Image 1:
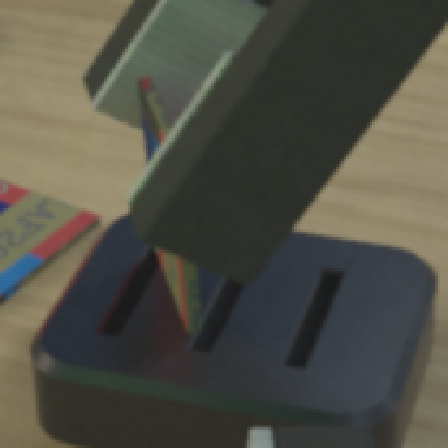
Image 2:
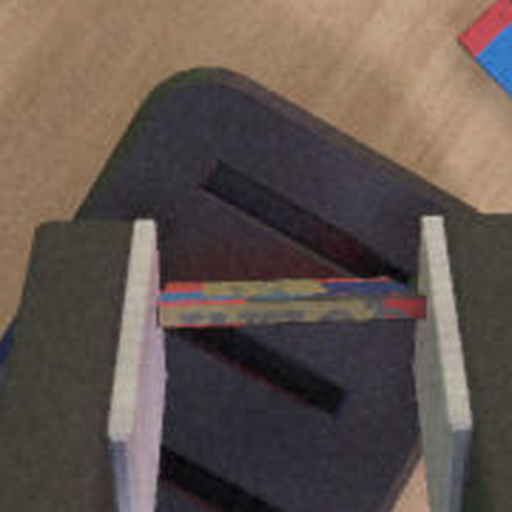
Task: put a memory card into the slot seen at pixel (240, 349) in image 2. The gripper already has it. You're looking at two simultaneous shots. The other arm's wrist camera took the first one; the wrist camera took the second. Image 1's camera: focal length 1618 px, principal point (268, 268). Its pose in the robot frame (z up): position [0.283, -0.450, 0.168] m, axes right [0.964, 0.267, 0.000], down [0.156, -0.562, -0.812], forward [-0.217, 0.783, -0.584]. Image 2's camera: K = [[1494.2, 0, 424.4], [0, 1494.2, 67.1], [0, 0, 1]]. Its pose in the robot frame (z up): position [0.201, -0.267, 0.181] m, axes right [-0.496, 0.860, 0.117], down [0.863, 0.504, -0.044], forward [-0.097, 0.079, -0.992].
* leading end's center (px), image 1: (177, 289)
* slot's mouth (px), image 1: (223, 301)
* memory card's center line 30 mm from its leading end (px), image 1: (161, 125)
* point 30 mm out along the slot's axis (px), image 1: (220, 137)
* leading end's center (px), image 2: (278, 290)
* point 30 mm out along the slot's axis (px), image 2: (238, 397)
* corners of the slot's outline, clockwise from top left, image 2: (148, 281), (346, 392), (332, 417), (133, 306)
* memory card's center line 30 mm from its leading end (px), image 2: (292, 310)
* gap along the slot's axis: 0.4 mm
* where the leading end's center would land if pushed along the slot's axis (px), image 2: (278, 289)
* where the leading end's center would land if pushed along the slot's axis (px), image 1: (177, 292)

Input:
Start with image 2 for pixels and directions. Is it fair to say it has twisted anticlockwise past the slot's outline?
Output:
Yes

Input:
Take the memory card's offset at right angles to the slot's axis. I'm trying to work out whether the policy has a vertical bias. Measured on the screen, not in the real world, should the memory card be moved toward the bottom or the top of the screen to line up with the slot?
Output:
Bottom

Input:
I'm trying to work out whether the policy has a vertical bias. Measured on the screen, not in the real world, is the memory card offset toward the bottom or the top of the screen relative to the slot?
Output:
Top

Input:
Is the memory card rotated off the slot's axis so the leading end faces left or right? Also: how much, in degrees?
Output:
left, 1.2°

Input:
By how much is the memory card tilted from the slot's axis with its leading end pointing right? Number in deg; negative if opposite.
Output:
-1.2

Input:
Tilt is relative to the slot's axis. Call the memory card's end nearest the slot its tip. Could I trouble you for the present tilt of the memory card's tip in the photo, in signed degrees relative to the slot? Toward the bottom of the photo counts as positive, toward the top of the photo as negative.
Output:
+2.5°
